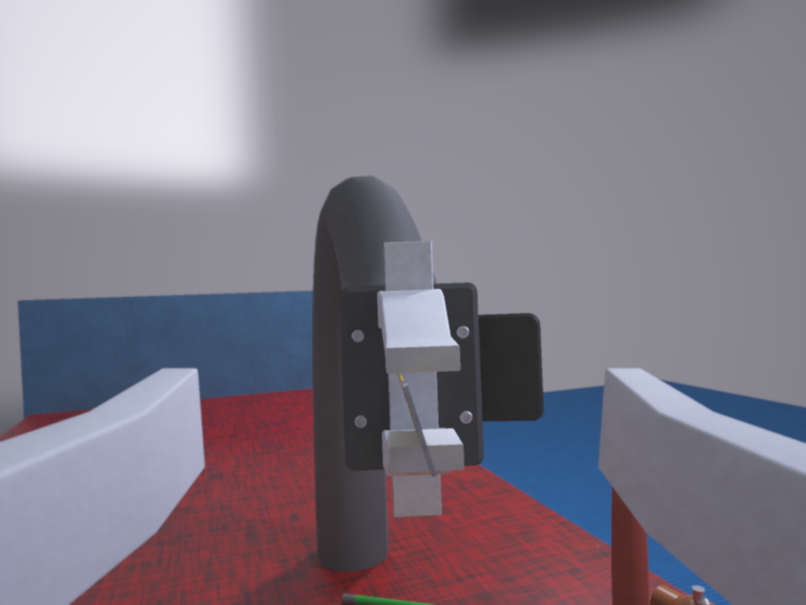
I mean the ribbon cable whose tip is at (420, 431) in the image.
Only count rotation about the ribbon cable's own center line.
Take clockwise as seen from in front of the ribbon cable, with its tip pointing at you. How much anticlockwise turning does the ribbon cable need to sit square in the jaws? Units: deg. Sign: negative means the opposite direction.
-15.8
